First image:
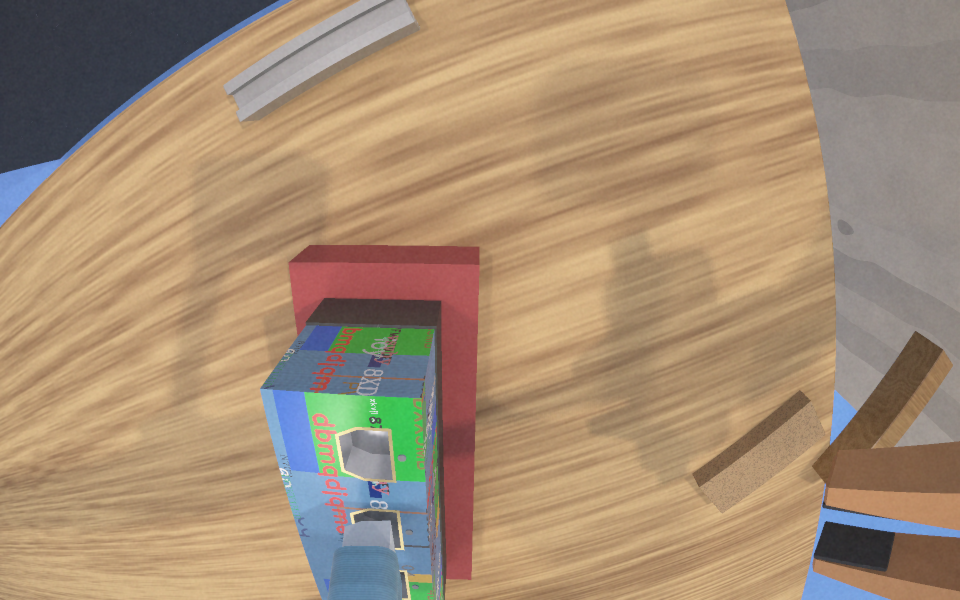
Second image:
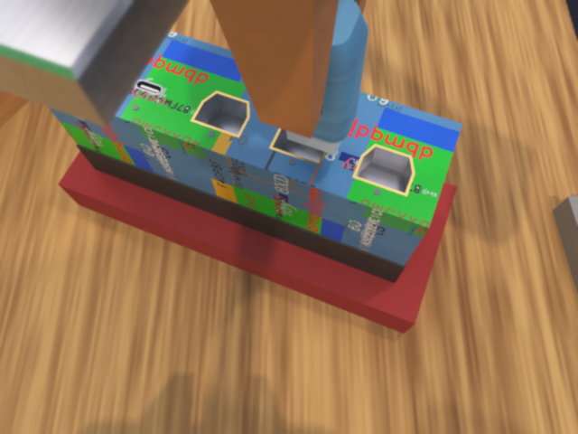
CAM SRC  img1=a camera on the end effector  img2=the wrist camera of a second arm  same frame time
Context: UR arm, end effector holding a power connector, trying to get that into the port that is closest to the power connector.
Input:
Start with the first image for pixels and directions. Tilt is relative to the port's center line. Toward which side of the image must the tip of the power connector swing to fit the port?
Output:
Right
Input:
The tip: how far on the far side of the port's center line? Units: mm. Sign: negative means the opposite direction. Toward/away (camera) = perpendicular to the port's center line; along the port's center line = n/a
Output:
-5
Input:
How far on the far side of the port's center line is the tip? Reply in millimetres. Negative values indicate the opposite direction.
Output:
-5
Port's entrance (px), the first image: [377, 529]
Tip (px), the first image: [370, 539]
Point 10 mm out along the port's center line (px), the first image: [371, 557]
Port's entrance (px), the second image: [302, 139]
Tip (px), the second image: [318, 130]
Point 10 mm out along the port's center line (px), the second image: [302, 120]
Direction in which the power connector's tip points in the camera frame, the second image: [0.05, 0.30, 0.95]
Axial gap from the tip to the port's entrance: 8 mm
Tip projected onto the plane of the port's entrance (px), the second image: [317, 144]
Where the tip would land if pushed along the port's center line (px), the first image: [375, 517]
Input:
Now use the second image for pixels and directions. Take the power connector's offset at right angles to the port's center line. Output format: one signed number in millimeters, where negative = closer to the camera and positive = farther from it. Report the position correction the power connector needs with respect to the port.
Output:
2
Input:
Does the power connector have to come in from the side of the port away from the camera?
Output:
No
